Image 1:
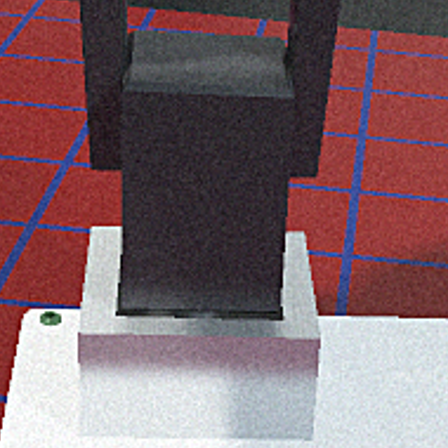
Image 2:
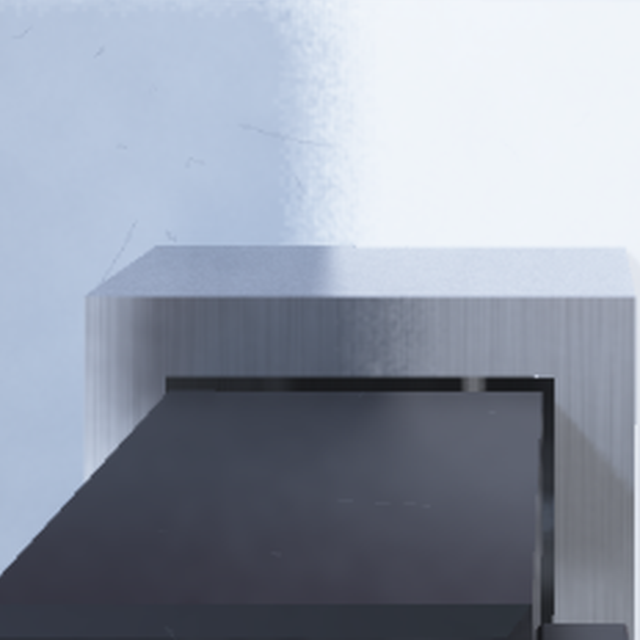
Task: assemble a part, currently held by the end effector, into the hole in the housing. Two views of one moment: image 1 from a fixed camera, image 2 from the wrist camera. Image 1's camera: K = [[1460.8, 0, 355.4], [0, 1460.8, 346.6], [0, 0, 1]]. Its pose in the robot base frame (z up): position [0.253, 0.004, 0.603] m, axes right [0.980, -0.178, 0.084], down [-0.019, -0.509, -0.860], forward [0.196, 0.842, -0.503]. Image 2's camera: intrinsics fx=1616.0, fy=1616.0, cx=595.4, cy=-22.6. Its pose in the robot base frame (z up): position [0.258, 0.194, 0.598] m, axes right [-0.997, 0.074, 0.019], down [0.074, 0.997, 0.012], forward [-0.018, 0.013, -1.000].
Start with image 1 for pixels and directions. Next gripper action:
It's lined up and straight, so push it straight in.
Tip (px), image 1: (200, 278)
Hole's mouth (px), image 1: (199, 279)
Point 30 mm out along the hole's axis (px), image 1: (205, 124)
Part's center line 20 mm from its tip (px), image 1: (204, 177)
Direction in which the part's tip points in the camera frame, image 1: [-0.08, 0.86, 0.50]
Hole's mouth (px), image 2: (359, 570)
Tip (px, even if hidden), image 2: (357, 570)
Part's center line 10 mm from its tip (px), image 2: (338, 625)
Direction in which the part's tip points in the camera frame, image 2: [-0.02, -0.01, 1.00]
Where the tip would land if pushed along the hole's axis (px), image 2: (357, 569)
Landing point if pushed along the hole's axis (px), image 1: (200, 279)
